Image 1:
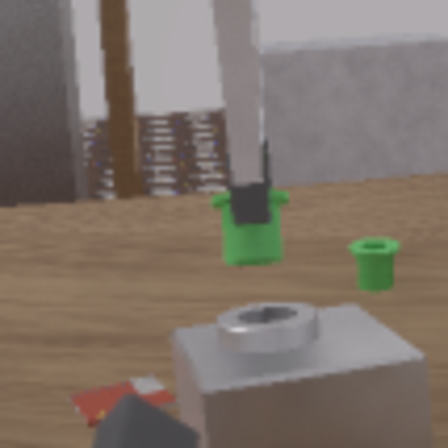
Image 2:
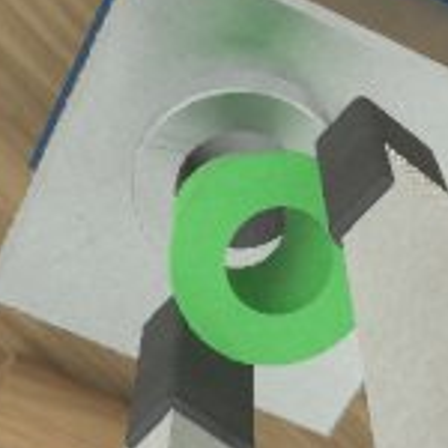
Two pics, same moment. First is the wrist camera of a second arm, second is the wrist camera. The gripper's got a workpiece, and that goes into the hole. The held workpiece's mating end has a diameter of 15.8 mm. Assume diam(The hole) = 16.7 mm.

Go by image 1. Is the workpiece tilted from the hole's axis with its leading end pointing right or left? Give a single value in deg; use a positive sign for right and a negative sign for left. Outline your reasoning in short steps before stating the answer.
Leading end at (254, 262)
10 mm back along its center line: (251, 226)
If it were straight, that would be at (250, 226)
The difference has a component of 0.9 px right
At about 3.7 px/mm, that's 0.9 / 3.7 = 0.2 mm
Its rear end leans asin(0.2 / 10) = 1° that way, so its leading end points left
Answer: -1
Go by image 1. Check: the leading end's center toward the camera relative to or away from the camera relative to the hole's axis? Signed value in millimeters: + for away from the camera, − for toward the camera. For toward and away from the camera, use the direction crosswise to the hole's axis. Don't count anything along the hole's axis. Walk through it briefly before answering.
Image 1: leading end at (254, 262), hole at (266, 315)
Image 2: leading end at (239, 221), hole at (239, 191)
Let g be the gap along the axis, d the offset away from image 1's camera, and s the offset to the right in image 1
s ≈ -1.9 mm
In image 1 it looks 14.7 mm out along the axis: 0.97 g + 0.25 d = 14.7
In image 2 it looks 3.4 mm out along the axis: 0.44 g - 0.73 d + 0.53 s = 3.4
Solving: g = 14.5 mm, d = 2.7 mm
Answer: 2.7
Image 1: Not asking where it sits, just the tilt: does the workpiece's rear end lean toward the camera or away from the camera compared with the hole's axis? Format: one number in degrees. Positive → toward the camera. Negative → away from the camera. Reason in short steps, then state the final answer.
If it were straight, the workpiece would be seen about 78° from end-on
It's seen about 98° from end-on
Its rear end leans 98 - 78 = 20° away from the camera, so its leading end points toward the camera
Answer: -20
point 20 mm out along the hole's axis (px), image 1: (259, 243)
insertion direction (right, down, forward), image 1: [0.08, 1.00, 0.05]
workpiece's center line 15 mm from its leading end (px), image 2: (271, 253)
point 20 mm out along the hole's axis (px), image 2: (239, 270)
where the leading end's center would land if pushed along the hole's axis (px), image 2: (240, 168)
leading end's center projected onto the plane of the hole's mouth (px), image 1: (259, 313)
